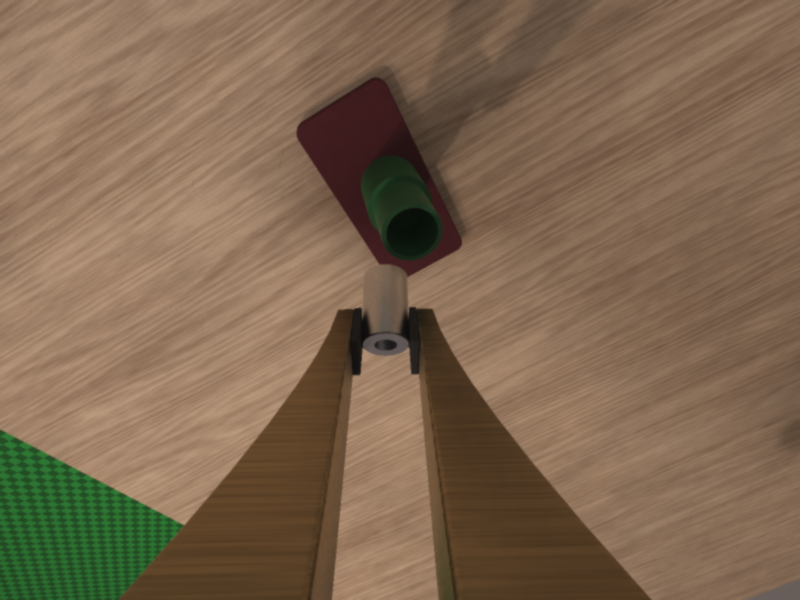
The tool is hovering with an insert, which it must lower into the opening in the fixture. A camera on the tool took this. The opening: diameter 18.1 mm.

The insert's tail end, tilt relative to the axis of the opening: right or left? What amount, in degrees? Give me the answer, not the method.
left, 14°
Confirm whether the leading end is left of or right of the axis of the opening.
left
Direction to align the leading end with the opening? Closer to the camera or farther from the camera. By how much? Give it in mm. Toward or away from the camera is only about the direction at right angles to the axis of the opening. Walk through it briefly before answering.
Leading end at (385, 278), opening at (412, 233)
Gap along the axis ≈ 5.1 mm
Pushed straight in, it lands at (383, 271)
Its miss has a component of 25.5 px farther from the camera
Scale that way ≈ 2.51 px/mm
Offset = 25.5 / 2.51 = 10.2 mm
So: closer, 10.2 mm
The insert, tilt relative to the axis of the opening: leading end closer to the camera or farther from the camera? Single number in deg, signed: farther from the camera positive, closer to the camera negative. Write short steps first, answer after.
Leading end at (385, 278)
20 mm back along its center line: (385, 327)
If it were straight, that would be at (394, 311)
The difference has a component of 15.3 px farther from the camera
At about 2.53 px/mm, that's 15.3 / 2.53 = 6.0 mm
Its tail end leans asin(6.0 / 20) = 17° that way, so its leading end points closer to the camera
So: -17
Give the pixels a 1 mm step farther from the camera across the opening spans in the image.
2.6
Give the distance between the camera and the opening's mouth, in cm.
14.7 cm
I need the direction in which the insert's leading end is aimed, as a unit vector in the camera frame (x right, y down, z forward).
[-0.02, -0.82, 0.57]
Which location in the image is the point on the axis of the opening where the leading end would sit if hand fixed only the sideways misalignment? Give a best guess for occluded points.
(415, 239)
